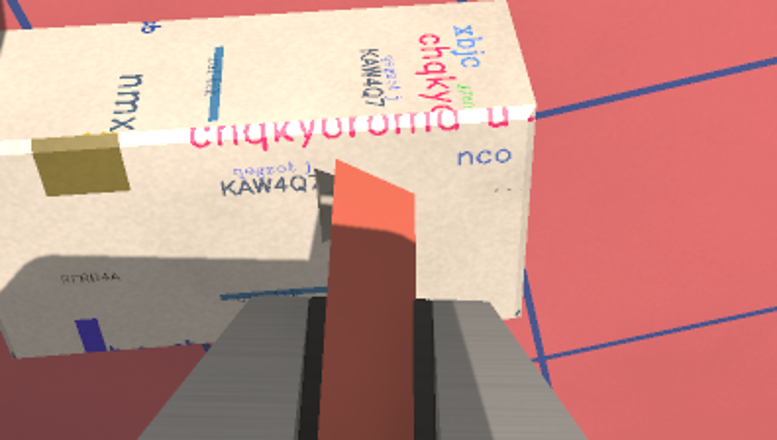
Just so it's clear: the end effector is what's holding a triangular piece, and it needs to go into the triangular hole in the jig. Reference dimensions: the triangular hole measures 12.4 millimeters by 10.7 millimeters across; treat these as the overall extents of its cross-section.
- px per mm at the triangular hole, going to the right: 8.2
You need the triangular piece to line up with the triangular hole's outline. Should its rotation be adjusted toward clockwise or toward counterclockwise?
It should be adjusted toward counterclockwise.
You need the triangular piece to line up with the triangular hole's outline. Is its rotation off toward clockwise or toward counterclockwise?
It's off toward clockwise.
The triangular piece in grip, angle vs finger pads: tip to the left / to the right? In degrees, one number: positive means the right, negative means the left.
0.0
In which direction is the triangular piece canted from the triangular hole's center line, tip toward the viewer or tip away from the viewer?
toward
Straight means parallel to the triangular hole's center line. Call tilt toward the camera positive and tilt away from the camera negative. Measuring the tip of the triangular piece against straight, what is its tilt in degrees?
+3.4°
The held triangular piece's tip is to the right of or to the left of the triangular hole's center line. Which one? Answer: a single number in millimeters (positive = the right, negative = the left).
1.8
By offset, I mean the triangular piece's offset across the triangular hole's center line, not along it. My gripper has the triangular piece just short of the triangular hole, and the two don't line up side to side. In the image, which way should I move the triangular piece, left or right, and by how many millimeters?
Left, 1.8 mm
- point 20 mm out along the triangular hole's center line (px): (355, 328)
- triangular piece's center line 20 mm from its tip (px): (357, 335)
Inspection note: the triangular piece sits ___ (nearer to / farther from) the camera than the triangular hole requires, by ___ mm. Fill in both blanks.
Nearer to, 9.0 mm
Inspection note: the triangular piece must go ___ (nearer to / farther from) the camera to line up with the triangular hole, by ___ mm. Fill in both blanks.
Farther from, 9.0 mm
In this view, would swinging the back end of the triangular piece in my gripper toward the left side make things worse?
Yes
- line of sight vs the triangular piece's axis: 44.9 deg
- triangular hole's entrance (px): (347, 204)
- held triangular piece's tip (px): (362, 190)
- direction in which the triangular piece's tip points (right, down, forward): [-0.01, -0.71, 0.70]
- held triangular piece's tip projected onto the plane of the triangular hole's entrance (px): (358, 146)
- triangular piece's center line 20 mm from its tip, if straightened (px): (373, 327)
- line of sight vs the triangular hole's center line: 42.0 deg
